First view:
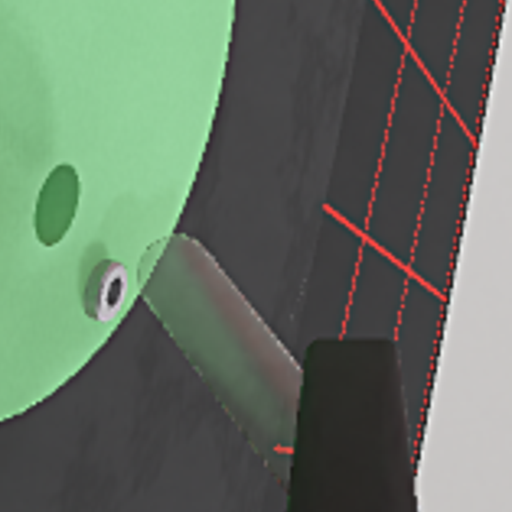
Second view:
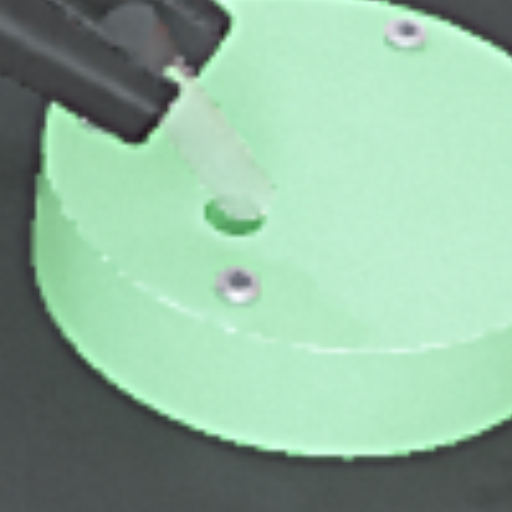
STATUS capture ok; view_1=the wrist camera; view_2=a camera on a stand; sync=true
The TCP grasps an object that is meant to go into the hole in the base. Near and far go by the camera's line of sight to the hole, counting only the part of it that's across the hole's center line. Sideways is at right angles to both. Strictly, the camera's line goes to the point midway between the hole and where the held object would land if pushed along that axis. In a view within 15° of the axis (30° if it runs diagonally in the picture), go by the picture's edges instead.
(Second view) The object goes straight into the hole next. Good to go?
No. Tilt the object's back end 33° right and 11° farther from the camera, pivoting on its tip. Move the object 3.0 mm left and 8.0 mm farther from the camera. Then push it straight in.
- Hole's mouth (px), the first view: x=57, y=204
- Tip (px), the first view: x=155, y=248
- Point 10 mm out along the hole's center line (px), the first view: x=141, y=221
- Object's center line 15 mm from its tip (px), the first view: x=232, y=349
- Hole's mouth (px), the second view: x=234, y=215
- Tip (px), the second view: x=257, y=208
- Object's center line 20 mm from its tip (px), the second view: x=189, y=119
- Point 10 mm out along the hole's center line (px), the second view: x=243, y=161
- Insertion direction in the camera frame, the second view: [-0.05, 0.77, 0.63]
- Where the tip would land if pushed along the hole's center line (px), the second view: x=249, y=254
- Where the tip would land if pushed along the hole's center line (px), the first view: x=87, y=233
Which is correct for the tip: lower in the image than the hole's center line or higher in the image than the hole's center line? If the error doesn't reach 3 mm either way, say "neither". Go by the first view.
neither
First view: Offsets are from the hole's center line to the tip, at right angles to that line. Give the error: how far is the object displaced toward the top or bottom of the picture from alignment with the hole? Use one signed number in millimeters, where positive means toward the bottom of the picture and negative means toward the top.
+2.4 mm
